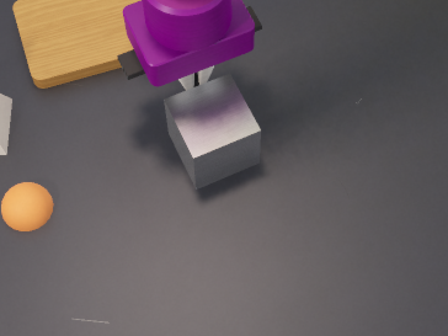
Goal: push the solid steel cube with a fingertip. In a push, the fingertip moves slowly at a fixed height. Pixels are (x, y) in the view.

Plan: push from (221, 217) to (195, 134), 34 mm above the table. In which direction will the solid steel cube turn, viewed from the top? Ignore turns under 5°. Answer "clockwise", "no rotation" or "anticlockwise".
clockwise
